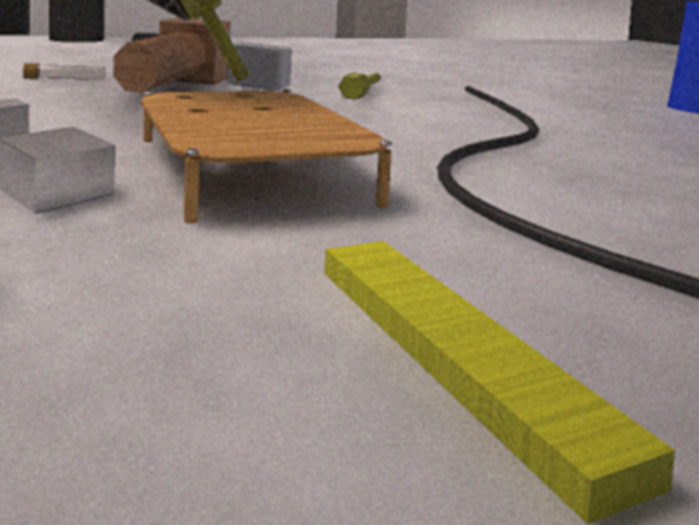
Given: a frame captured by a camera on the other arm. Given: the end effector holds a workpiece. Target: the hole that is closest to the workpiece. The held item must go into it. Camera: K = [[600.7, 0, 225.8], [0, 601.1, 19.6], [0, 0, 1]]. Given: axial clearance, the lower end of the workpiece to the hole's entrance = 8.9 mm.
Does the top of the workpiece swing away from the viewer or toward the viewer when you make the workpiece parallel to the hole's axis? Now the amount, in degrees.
15° toward

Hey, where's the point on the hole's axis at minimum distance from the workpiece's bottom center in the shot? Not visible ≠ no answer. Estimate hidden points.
(245, 78)

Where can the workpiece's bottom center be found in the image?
(243, 78)

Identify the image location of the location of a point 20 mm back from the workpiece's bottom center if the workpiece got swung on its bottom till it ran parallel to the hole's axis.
(245, 40)

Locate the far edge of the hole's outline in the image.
(245, 94)

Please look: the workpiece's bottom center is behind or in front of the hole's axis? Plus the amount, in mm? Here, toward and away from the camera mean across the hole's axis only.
Hard to tell from this view: somewhere between 16.0 mm in front and 3.0 mm behind. I'd look again from closer, or from another side.

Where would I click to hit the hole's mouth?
(245, 95)

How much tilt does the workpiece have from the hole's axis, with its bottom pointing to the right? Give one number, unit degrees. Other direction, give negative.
31

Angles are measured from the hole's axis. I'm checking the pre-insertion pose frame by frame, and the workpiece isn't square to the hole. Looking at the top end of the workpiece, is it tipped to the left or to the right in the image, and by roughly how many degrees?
To the left, about 31°

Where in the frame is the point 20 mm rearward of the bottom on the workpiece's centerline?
(225, 45)

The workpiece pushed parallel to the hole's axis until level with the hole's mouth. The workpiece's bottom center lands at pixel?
(242, 95)
